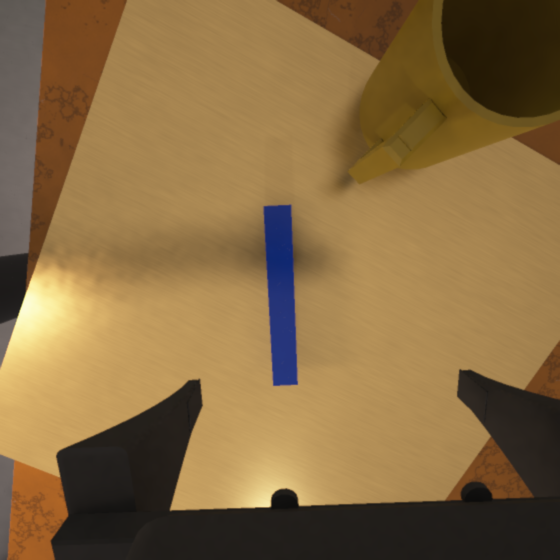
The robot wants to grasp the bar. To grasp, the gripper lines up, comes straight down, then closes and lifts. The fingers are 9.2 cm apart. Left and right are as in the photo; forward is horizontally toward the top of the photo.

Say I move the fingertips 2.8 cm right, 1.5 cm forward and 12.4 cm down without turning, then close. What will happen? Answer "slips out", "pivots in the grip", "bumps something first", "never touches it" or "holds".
bumps something first

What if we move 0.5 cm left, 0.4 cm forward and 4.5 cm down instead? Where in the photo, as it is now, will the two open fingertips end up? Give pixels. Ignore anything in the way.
(214, 334) and (397, 327)

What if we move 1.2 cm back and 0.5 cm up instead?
(199, 430) and (461, 421)

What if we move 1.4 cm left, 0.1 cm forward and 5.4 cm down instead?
(199, 334) and (372, 327)

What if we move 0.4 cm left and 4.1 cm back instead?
(195, 488) and (434, 480)
